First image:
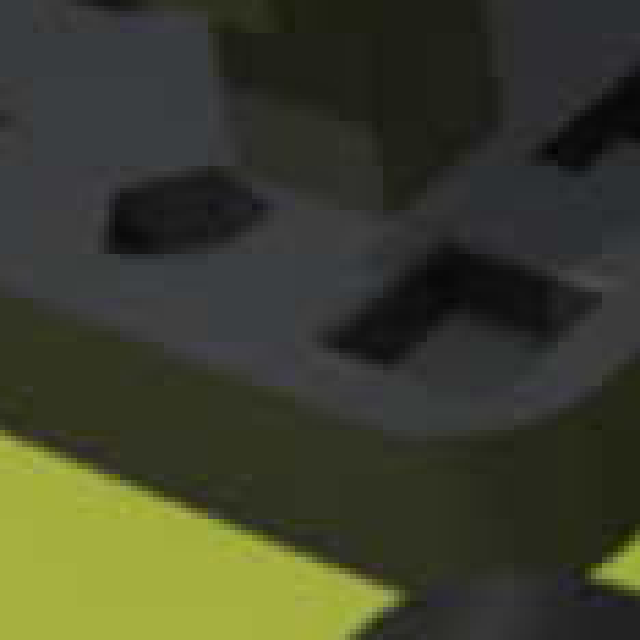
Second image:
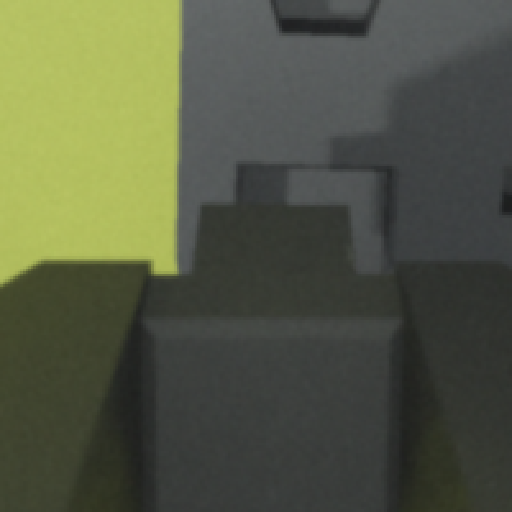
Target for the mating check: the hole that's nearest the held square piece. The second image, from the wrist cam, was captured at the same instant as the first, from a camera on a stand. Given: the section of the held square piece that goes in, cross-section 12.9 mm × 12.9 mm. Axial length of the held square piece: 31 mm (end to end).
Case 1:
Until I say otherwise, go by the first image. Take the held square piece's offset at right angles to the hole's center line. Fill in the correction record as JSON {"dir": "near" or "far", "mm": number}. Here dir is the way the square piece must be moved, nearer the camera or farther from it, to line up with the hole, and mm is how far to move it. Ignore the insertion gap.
{"dir": "far", "mm": 0.9}
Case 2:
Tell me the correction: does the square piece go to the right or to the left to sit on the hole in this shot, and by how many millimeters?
To the right, 4.8 millimeters
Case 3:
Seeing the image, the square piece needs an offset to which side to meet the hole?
The right
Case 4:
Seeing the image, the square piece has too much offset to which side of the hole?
The left
